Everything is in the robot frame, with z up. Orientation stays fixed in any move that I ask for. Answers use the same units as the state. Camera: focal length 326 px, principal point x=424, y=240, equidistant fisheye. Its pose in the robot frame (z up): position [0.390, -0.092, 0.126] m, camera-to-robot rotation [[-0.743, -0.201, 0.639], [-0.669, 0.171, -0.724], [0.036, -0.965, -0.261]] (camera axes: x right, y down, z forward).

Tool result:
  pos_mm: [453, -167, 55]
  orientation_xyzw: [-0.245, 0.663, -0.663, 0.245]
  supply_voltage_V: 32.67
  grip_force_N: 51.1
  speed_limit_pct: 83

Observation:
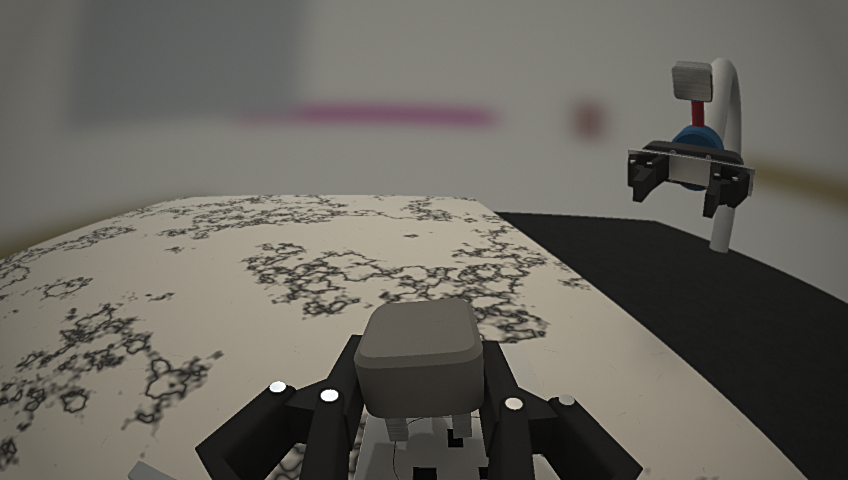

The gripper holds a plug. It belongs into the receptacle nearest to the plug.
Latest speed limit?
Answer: 83%
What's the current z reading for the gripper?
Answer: 55 mm
